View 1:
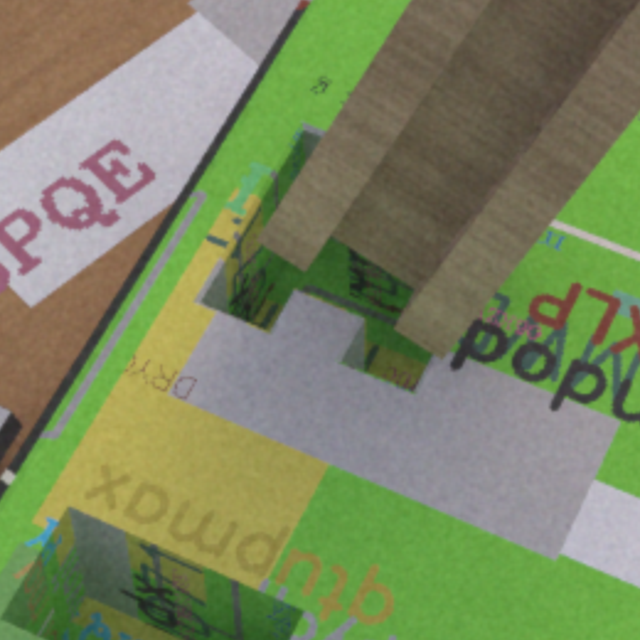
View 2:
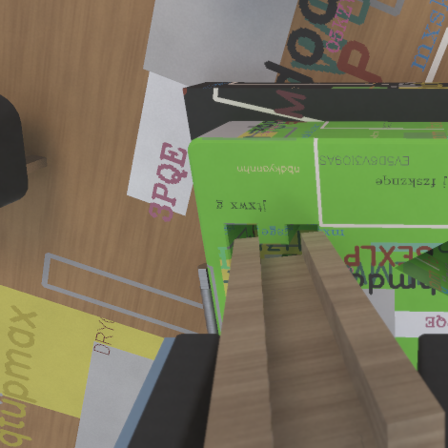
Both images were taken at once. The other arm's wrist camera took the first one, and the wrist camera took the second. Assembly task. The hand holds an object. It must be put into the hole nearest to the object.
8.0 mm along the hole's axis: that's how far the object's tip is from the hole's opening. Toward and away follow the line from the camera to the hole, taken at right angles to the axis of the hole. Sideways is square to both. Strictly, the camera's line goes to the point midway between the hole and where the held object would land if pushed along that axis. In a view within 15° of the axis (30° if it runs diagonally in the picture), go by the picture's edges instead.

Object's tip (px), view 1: [392, 227]
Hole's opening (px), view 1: [356, 253]
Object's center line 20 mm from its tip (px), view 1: [453, 141]
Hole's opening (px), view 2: [275, 266]
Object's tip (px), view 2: [283, 276]
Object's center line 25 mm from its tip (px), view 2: [288, 303]
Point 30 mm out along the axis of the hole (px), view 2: [247, 316]
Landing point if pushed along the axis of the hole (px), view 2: [289, 264]
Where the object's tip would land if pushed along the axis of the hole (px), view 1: [391, 261]
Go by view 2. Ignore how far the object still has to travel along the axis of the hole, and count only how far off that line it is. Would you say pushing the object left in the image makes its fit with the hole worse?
No
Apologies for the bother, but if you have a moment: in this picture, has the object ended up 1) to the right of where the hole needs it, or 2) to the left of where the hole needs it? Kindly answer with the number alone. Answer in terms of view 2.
1
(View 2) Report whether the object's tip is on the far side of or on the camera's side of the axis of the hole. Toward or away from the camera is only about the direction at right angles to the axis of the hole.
Camera's side
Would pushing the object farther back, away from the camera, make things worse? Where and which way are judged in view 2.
No
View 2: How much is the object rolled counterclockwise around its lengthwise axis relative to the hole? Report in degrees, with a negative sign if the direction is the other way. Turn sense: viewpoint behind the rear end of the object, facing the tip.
0
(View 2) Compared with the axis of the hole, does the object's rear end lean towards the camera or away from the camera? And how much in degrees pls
19° towards
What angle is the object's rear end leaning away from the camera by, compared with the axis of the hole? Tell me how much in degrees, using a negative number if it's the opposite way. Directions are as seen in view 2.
-19
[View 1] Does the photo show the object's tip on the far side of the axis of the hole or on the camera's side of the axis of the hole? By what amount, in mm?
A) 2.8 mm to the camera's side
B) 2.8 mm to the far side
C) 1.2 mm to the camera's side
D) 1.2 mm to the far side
C
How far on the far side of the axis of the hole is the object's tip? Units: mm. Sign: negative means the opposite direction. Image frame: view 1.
-1.2
